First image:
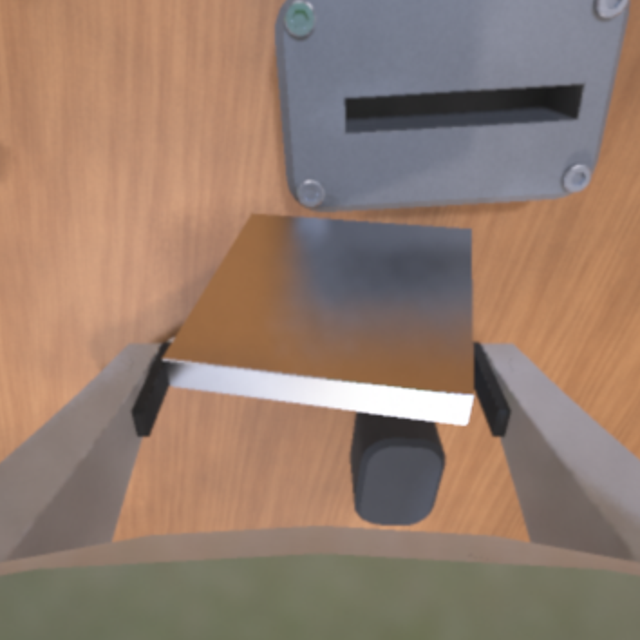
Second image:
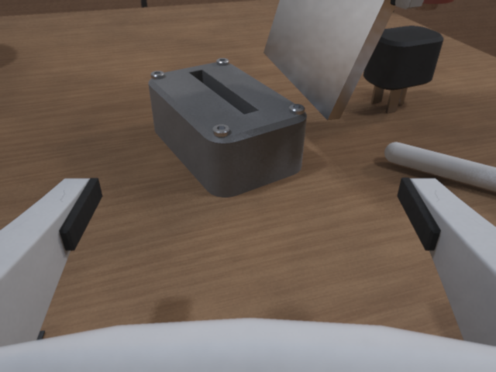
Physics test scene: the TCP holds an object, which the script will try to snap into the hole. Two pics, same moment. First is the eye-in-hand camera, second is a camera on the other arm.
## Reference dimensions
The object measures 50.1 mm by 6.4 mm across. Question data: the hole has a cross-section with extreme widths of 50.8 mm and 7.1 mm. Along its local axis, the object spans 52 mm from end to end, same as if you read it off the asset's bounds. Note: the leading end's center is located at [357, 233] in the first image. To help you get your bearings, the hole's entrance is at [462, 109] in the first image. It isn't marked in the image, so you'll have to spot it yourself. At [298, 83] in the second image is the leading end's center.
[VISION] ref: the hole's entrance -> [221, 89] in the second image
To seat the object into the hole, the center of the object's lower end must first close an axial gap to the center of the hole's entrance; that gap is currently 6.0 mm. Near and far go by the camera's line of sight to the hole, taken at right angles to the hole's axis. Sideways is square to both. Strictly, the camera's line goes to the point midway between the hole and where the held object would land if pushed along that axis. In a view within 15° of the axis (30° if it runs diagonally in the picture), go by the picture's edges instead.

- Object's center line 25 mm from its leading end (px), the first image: [339, 295]
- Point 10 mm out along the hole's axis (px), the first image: [474, 117]
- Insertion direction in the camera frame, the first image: [-0.02, -0.53, 0.85]
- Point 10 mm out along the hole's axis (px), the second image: [220, 67]
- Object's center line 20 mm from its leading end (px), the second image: [316, 38]
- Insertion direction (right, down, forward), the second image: [-0.01, 0.80, 0.59]
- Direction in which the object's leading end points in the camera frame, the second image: [-0.26, 0.71, 0.66]
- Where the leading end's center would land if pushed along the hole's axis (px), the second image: [297, 97]
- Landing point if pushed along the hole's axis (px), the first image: [355, 224]

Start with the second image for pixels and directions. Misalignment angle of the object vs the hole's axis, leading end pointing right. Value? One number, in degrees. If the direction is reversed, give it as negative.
-15

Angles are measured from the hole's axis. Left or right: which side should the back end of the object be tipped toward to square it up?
Left

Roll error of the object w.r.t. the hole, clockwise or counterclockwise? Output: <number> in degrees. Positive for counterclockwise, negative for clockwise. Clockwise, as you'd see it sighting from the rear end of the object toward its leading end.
-2

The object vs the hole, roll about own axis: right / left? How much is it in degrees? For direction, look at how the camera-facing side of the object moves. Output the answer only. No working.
2 degrees left

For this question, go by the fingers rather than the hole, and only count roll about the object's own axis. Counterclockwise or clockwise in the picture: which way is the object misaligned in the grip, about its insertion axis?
counterclockwise

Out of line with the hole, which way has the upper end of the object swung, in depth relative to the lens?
Toward the lens

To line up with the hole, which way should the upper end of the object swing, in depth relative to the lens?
Away from the lens

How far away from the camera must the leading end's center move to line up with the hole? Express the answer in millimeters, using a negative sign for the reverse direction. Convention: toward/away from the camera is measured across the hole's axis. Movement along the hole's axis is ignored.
+6.2
